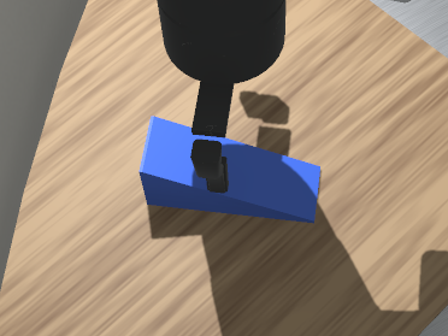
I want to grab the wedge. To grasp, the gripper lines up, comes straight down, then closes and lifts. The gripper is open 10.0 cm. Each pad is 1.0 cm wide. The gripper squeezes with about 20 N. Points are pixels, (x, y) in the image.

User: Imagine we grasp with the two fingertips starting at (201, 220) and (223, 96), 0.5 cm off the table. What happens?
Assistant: It's held firmly, and lifts cleanly.
